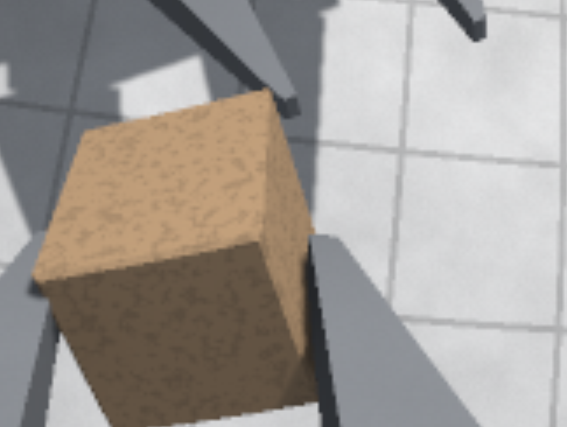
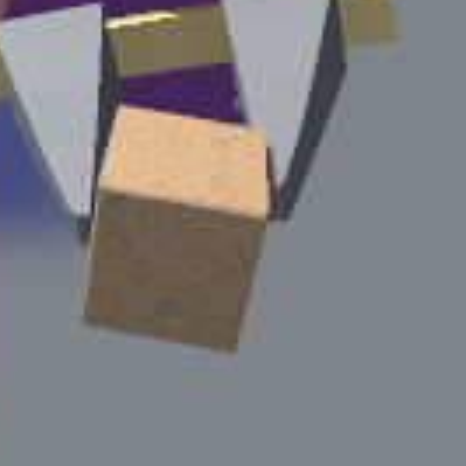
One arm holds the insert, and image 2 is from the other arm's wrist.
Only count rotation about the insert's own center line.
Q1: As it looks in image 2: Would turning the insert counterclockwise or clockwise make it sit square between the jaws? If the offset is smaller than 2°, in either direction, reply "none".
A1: Counterclockwise
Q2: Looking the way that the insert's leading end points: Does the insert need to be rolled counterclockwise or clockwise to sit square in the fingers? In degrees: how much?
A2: 18° clockwise
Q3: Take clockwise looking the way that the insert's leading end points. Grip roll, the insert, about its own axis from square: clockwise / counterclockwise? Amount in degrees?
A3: 18° counterclockwise
